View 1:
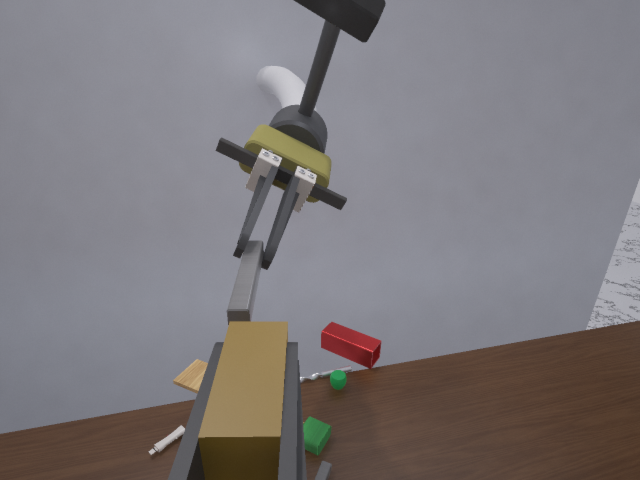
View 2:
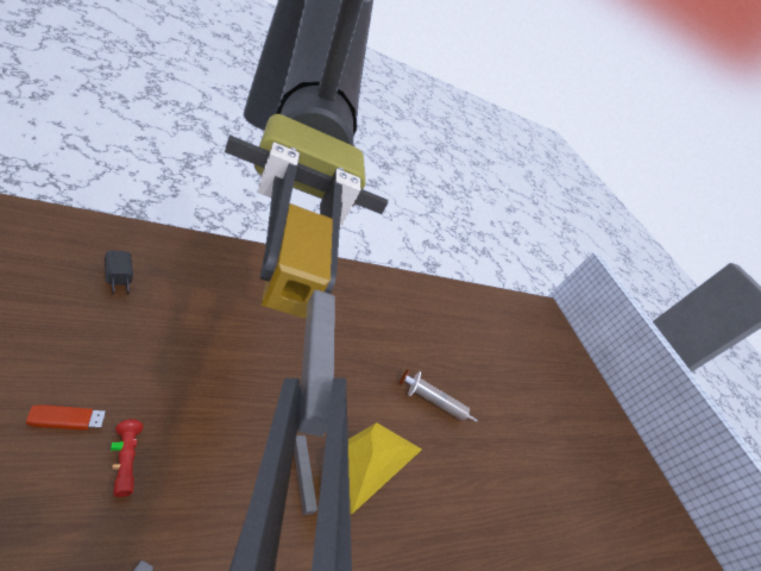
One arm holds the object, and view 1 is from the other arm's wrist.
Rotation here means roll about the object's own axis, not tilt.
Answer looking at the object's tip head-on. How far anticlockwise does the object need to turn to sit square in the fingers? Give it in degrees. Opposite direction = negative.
-25

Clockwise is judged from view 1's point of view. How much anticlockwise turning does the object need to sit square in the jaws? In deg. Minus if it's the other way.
-25

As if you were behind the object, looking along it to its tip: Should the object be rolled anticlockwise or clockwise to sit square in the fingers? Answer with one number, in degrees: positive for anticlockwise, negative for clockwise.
+25

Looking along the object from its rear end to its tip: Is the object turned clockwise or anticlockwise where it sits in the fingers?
Clockwise

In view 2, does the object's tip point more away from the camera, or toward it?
Away
